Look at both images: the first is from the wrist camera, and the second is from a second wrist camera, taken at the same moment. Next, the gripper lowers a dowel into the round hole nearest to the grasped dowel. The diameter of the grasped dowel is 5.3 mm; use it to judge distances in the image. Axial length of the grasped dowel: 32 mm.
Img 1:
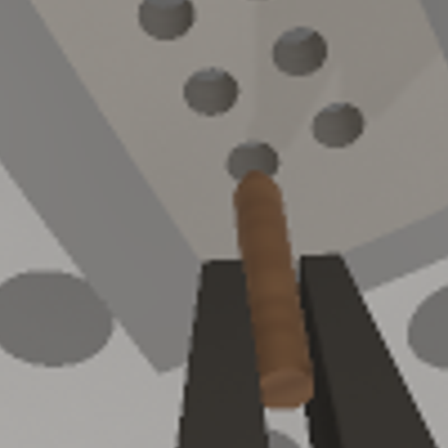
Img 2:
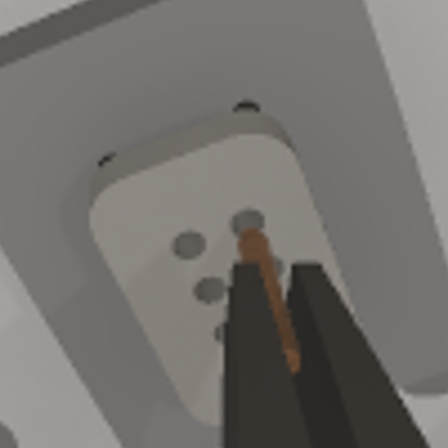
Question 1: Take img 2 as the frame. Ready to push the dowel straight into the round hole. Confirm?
Yes. It's lined up and straight, so push it straight in.
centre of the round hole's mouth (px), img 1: [252, 163]
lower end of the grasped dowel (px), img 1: [255, 179]
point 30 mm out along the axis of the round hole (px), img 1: [279, 349]
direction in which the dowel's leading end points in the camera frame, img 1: [-0.10, -0.51, 0.85]
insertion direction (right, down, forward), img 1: [-0.10, -0.51, 0.86]
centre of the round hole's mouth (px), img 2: [247, 223]
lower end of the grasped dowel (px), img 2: [250, 233]
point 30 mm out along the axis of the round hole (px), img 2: [276, 342]
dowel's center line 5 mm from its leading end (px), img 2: [254, 251]
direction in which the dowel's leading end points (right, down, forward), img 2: [0.00, -0.57, 0.82]
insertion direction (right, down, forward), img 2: [0.00, -0.57, 0.82]
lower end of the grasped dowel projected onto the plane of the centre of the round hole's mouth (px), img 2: [247, 223]
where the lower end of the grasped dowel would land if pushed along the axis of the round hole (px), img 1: [252, 164]
